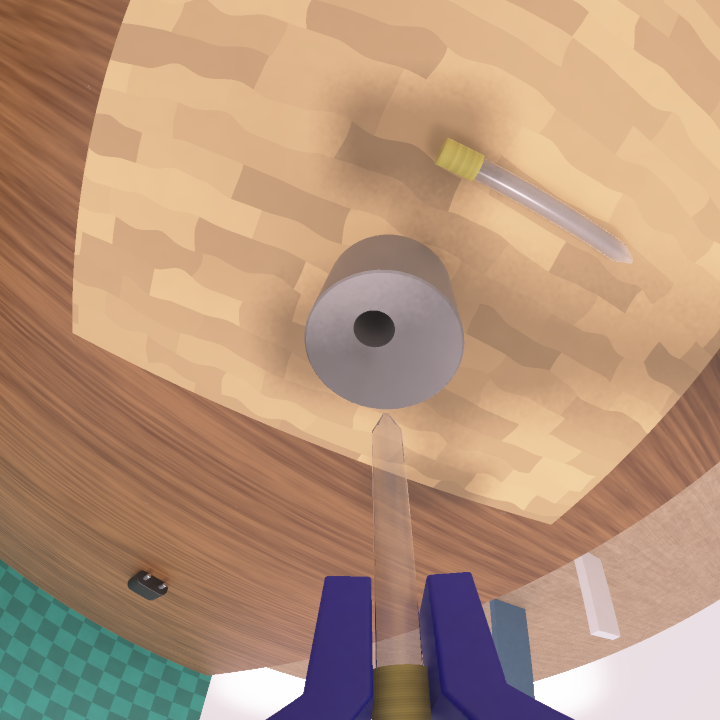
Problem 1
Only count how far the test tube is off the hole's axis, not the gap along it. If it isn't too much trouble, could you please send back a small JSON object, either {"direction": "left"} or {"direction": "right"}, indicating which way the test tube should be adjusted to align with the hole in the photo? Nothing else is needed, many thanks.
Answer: {"direction": "left"}

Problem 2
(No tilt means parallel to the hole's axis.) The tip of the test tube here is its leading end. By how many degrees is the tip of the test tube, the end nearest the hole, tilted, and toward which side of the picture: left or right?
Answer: 6° to the left

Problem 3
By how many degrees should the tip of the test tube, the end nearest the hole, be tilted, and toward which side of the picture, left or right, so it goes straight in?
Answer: 6° to the right

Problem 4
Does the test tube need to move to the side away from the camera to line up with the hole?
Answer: No

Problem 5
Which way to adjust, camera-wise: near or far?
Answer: Near.

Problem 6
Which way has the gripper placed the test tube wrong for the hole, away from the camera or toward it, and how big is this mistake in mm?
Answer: Away from the camera, 20 mm.
